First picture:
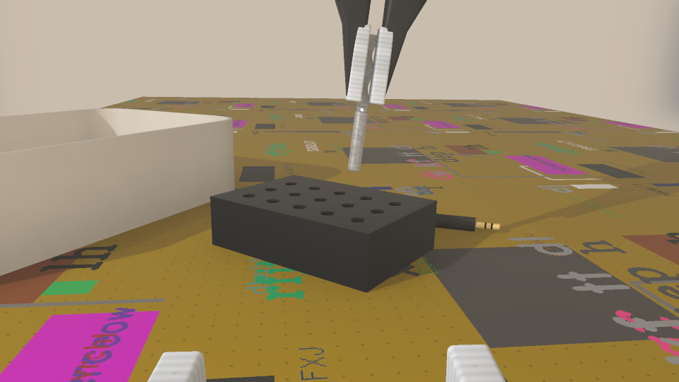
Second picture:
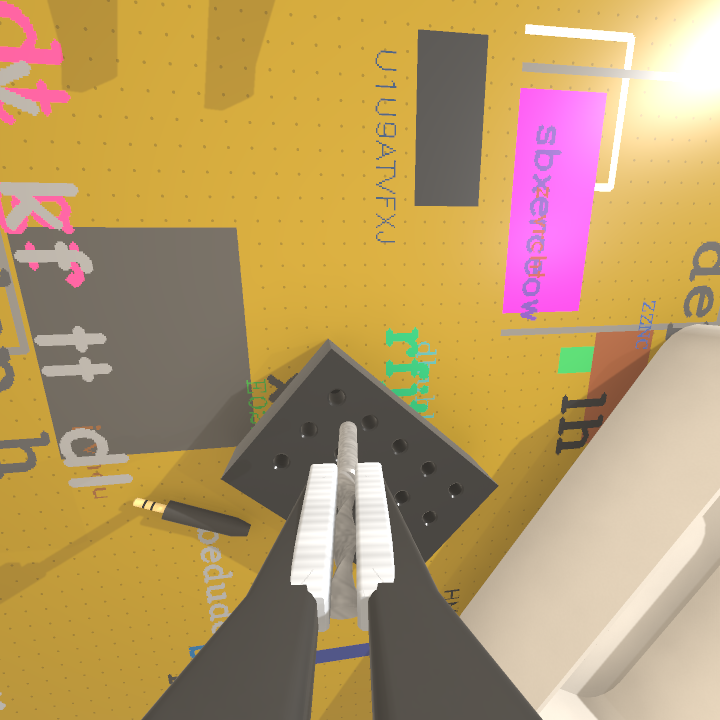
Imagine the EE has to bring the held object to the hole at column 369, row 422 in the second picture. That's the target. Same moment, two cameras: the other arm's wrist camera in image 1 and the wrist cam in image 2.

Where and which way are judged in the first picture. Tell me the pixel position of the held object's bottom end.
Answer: [353, 170]

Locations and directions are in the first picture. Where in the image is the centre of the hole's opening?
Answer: [327, 213]

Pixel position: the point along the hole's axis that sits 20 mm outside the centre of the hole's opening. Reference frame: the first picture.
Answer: [328, 171]

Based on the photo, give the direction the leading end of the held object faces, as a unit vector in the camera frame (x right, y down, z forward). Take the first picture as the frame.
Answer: [-0.13, 0.98, 0.17]

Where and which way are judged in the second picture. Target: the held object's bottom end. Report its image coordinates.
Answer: [348, 428]

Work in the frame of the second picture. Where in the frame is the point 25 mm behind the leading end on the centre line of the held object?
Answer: [347, 475]

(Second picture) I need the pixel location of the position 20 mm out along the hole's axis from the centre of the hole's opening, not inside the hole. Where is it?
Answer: [379, 446]

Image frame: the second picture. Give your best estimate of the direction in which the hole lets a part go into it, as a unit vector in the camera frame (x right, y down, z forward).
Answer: [-0.13, -0.22, 0.97]

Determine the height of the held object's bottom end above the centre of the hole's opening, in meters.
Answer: 0.0218

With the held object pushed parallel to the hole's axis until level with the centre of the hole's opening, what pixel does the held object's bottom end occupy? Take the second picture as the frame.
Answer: [342, 405]

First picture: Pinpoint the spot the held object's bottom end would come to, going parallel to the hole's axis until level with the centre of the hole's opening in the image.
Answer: [352, 217]

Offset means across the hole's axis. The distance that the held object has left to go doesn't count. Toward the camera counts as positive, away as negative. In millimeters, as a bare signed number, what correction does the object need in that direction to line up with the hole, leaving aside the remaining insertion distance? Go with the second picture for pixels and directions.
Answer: -10.9

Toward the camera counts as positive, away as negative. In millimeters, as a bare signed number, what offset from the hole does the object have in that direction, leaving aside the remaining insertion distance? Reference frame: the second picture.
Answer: 10.9

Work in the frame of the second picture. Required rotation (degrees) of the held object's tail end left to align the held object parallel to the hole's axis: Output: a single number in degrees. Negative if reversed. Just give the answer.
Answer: -8

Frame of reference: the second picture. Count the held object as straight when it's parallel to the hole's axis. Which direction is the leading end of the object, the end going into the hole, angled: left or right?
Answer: right

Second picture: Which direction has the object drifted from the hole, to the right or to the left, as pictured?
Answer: It has drifted to the left.

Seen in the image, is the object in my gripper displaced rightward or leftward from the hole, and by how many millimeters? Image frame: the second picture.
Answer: Leftward, 7.7 mm

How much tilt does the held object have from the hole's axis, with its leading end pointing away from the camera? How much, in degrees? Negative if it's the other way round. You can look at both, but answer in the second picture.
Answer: -1

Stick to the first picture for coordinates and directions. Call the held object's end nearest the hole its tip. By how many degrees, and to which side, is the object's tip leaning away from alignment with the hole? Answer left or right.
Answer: 6 degrees, left

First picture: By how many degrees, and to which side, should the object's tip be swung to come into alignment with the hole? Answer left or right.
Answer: 6 degrees, right
